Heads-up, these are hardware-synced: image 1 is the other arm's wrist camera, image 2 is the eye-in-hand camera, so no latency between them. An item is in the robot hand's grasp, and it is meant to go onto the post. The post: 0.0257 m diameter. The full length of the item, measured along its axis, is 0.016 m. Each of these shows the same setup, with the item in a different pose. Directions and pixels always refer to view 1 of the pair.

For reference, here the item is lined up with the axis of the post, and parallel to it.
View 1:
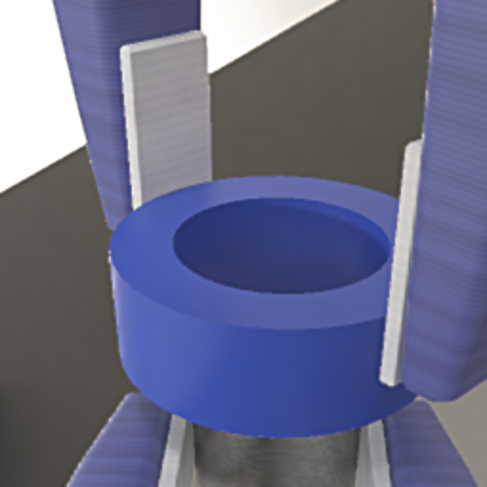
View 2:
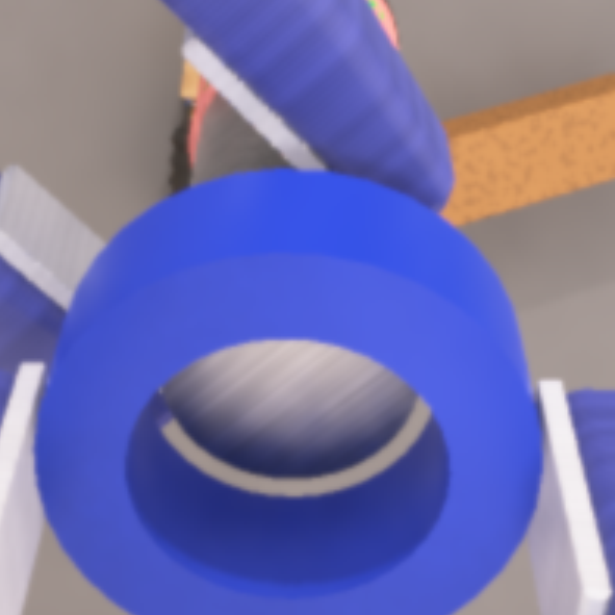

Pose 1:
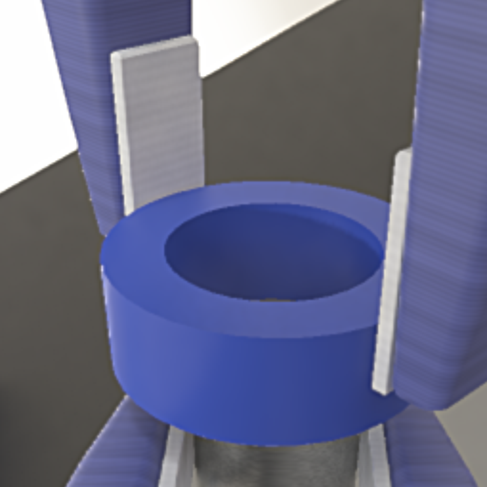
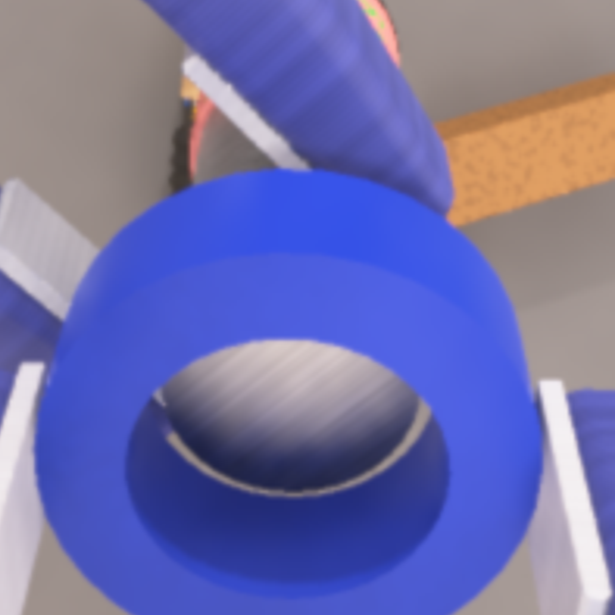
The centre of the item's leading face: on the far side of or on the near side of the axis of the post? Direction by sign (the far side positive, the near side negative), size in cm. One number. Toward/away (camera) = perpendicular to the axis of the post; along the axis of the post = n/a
-0.11
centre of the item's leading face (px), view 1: (272, 349)
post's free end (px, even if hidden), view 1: (279, 346)
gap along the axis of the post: 0.02 cm

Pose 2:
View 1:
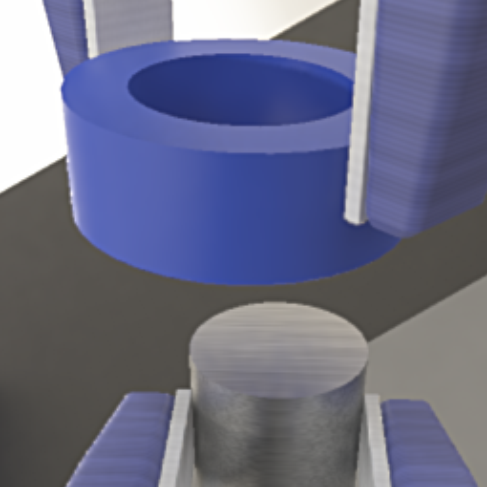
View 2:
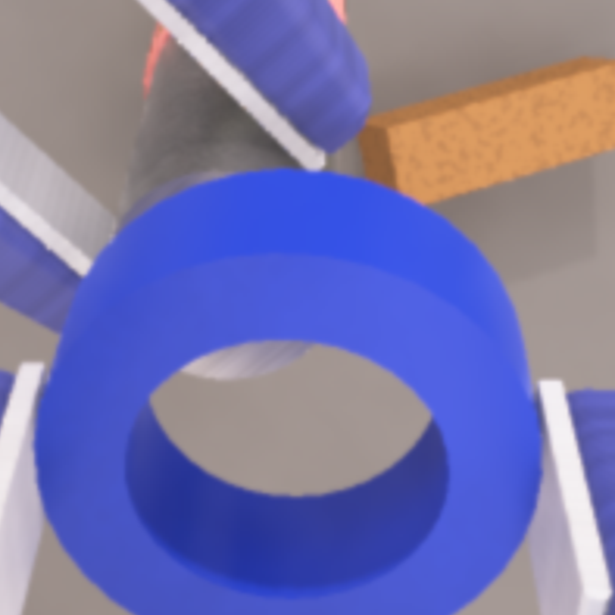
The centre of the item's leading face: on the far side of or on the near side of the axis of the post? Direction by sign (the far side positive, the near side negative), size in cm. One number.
0.57
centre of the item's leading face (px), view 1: (243, 206)
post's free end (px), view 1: (279, 346)
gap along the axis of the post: 1.87 cm
